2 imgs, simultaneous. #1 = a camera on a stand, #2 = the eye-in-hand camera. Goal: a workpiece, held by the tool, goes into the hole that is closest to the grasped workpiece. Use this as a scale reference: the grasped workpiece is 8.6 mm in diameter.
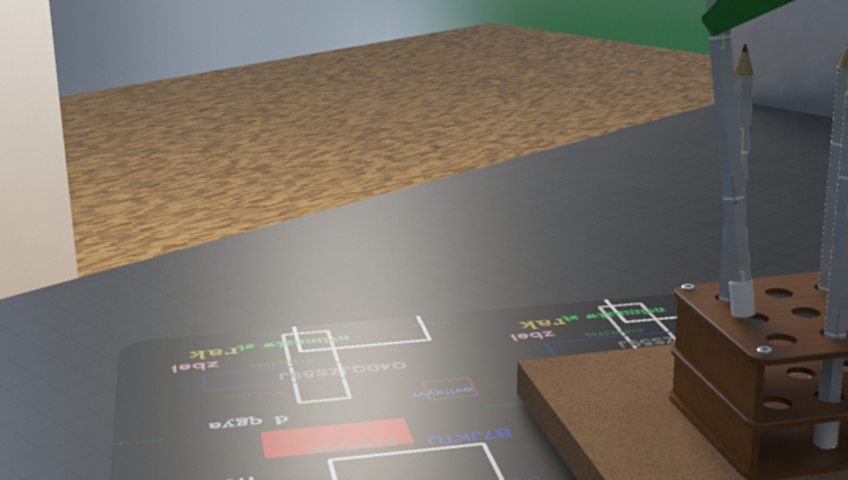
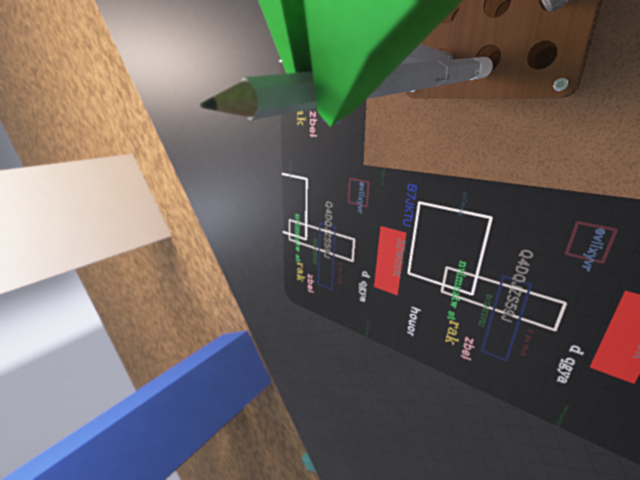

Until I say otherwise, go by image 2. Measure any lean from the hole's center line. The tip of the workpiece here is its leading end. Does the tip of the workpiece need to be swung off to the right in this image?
No.
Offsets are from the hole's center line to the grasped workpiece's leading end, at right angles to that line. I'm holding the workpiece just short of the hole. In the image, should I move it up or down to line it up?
up
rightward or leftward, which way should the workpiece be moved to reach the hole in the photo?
rightward
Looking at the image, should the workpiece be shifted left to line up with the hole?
No
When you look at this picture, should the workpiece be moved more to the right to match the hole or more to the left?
right
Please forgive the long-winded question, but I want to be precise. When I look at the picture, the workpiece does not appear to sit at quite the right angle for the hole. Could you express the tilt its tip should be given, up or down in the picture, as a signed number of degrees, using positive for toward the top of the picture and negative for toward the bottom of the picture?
-5°
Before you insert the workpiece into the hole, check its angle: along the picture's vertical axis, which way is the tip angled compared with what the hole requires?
Up
